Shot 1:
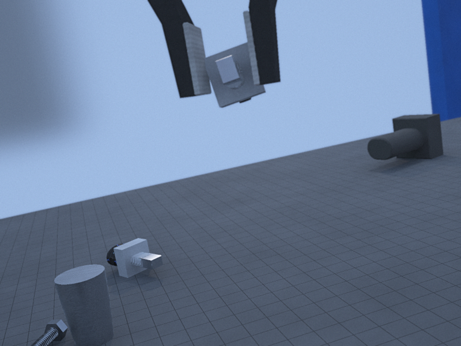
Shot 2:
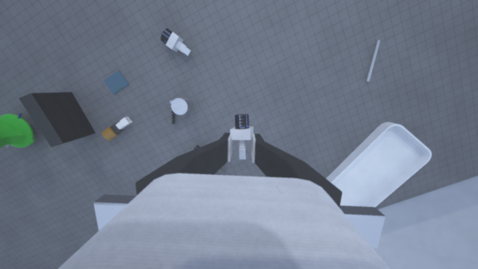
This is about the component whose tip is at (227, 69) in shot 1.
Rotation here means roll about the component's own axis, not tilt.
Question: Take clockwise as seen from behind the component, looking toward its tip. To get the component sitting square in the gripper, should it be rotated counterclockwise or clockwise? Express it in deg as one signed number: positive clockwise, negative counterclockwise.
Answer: -11
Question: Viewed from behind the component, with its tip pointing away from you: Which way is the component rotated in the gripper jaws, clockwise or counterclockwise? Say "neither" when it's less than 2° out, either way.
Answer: clockwise
